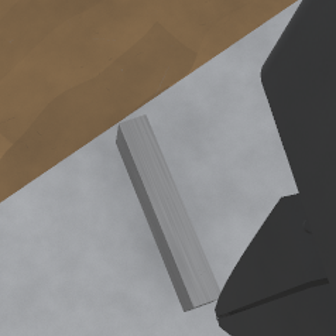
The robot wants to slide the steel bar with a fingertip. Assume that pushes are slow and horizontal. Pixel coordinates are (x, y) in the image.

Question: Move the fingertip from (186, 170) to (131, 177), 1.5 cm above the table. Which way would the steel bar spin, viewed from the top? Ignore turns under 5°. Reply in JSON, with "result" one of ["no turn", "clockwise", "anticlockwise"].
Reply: {"result": "anticlockwise"}
